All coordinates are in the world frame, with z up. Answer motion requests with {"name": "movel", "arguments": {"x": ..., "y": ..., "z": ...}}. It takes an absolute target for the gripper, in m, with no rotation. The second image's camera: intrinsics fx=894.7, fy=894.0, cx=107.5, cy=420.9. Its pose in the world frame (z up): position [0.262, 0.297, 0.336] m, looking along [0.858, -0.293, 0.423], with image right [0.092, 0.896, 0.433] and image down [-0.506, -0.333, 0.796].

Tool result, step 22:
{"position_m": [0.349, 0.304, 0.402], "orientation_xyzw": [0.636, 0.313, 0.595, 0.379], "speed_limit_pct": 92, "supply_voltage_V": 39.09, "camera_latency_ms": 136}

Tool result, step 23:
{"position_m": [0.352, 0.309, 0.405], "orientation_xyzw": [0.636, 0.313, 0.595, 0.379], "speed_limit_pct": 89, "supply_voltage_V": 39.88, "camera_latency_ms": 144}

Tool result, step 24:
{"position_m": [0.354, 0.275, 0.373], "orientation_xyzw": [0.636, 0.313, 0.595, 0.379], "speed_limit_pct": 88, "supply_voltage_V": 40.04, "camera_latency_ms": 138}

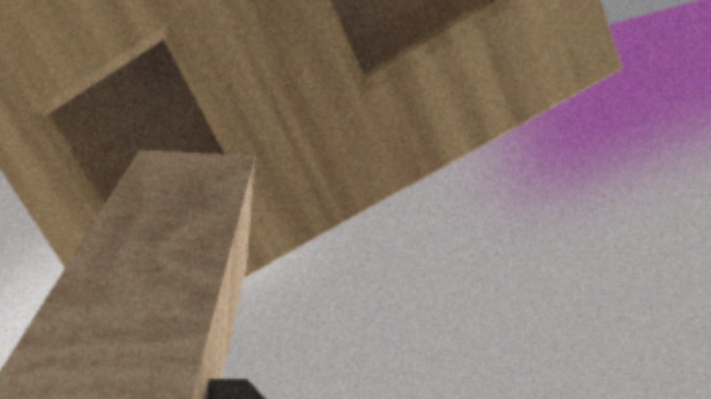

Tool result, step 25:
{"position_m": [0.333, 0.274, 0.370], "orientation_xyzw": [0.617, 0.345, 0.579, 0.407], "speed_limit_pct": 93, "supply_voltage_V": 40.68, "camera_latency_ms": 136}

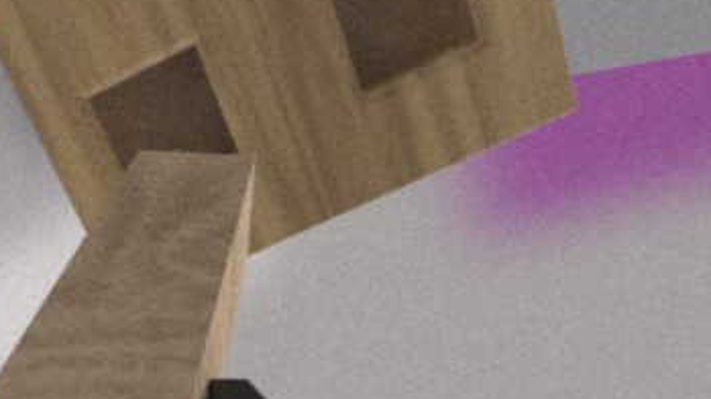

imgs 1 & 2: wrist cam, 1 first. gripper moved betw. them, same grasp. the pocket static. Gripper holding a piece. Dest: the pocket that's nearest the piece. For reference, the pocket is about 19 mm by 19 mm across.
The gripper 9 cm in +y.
{"name": "movel", "arguments": {"x": 0.333, "y": 0.364, "z": 0.370}}
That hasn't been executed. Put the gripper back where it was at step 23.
{"name": "movel", "arguments": {"x": 0.352, "y": 0.309, "z": 0.405}}
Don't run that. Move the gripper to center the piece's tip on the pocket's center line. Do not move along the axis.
{"name": "movel", "arguments": {"x": 0.333, "y": 0.274, "z": 0.364}}
